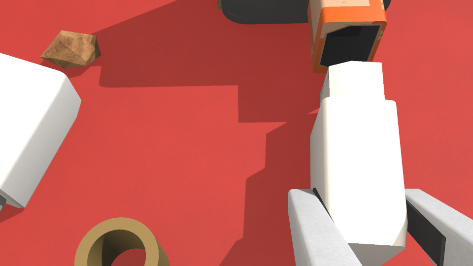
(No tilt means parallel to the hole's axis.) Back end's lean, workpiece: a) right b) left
b

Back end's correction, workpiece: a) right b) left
a

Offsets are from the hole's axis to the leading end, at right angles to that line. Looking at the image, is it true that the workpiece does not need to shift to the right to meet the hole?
No

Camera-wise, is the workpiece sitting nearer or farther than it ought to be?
farther
